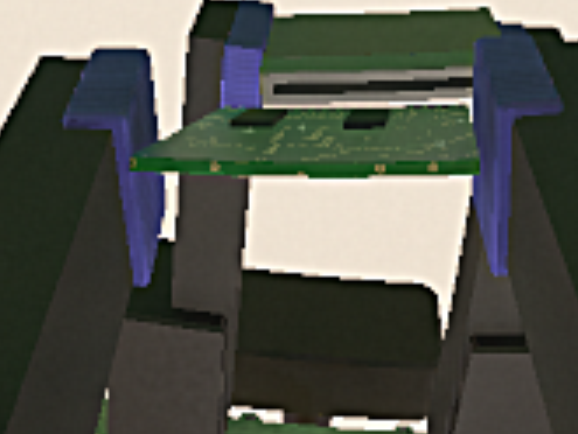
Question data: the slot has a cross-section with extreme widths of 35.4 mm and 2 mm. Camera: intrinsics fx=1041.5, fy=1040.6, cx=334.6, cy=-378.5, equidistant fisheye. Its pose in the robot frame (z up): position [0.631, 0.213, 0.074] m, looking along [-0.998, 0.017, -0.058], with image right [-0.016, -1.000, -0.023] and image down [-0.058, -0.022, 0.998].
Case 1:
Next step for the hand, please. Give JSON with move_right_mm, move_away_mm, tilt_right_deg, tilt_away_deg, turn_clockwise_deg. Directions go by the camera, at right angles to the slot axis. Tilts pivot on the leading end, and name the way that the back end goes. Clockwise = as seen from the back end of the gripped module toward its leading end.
{"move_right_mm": 6.2, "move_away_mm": 0.5, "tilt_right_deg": 4, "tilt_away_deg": 16, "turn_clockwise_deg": 0}
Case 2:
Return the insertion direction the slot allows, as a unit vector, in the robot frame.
[-1.00, 0.00, 0.02]
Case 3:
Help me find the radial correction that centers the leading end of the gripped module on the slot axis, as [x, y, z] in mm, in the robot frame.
[0.0, -6.2, 0.1]
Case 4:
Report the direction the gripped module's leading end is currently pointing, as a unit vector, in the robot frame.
[-0.96, -0.09, 0.28]
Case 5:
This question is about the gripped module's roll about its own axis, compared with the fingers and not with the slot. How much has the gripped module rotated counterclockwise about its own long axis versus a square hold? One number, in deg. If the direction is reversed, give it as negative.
-1
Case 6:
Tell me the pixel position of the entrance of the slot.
(386, 86)
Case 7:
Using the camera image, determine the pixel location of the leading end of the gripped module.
(345, 112)
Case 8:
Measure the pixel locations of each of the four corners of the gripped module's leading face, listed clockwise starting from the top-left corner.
(225, 105), (467, 103), (468, 114), (225, 116)
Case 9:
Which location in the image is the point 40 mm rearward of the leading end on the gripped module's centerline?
(311, 156)
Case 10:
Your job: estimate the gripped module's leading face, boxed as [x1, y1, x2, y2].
[225, 103, 468, 116]
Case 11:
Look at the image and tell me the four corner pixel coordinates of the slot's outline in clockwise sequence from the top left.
(271, 83), (501, 74), (501, 86), (272, 94)
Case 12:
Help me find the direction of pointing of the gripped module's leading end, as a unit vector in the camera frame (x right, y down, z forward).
[0.10, 0.34, 0.94]
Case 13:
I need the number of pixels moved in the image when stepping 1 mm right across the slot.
6.5
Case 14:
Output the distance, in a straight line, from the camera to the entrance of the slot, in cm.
16.6 cm
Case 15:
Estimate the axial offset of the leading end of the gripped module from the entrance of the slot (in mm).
11 mm
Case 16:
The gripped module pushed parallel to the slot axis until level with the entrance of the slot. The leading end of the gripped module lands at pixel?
(346, 84)
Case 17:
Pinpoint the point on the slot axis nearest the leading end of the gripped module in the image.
(388, 113)
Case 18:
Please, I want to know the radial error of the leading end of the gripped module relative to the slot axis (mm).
6 mm
